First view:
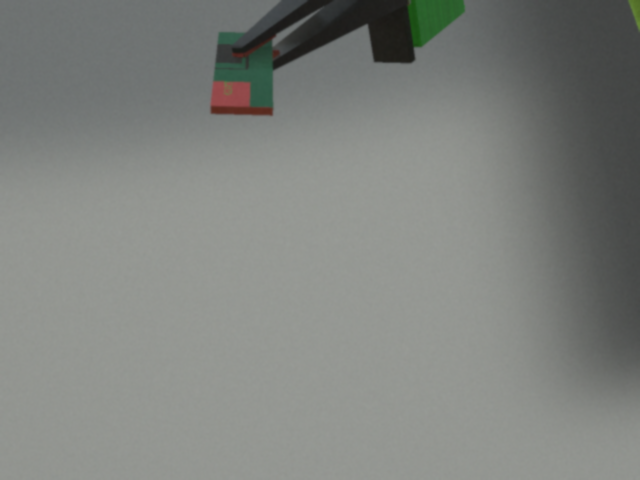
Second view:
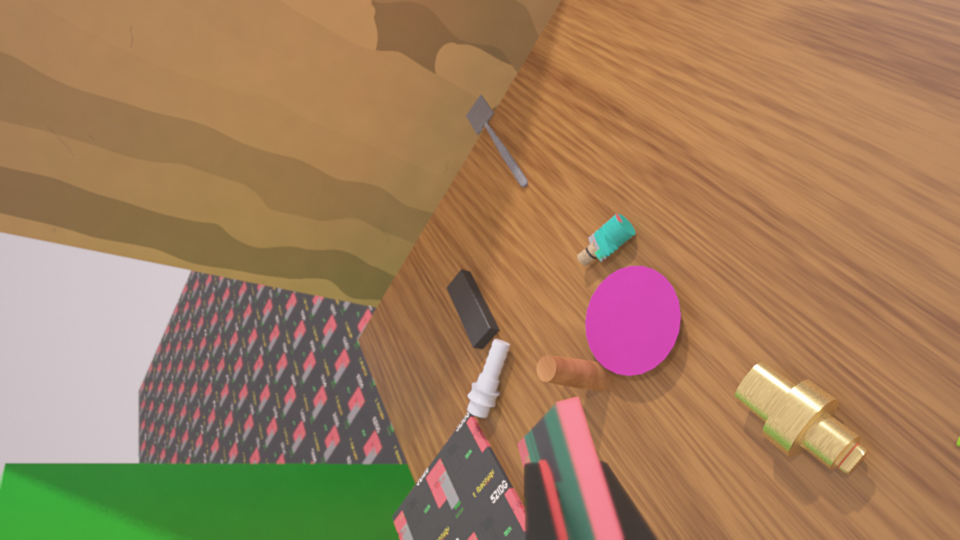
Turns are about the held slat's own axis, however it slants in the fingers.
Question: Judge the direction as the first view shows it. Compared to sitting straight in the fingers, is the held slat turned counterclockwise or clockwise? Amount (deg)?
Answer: Clockwise, 13°

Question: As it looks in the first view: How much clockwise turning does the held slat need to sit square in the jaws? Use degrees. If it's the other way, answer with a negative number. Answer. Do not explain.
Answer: -13

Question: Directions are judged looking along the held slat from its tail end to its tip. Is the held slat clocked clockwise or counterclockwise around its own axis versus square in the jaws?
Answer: Counterclockwise

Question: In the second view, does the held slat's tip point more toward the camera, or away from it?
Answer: Away

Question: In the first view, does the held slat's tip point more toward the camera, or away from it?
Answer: Toward
